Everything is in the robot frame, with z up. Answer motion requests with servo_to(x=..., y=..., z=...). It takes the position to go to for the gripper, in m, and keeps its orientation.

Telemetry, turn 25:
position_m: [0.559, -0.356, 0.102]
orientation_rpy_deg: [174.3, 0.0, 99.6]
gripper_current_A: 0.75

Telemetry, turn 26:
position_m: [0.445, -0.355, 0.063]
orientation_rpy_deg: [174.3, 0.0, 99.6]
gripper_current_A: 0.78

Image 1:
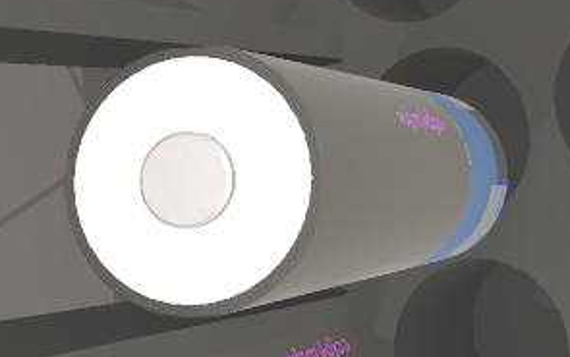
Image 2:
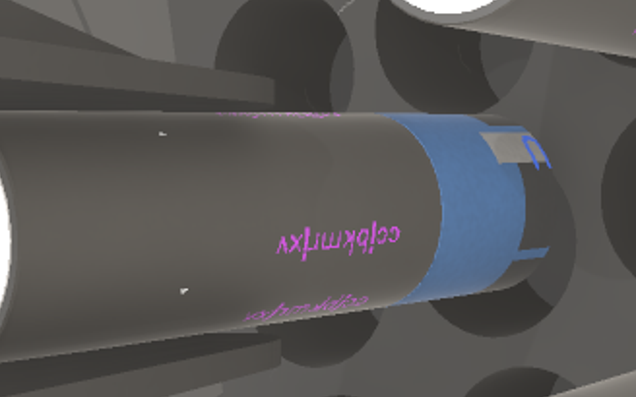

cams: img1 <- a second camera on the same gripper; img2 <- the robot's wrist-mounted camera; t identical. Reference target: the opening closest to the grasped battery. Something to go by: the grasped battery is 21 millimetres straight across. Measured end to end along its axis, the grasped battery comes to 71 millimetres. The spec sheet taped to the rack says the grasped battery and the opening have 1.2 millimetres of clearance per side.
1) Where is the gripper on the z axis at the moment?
0.063
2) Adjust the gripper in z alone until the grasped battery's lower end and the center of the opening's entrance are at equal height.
servo_to(x=0.445, y=-0.355, z=0.061)
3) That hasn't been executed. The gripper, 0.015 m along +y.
servo_to(x=0.445, y=-0.340, z=0.063)
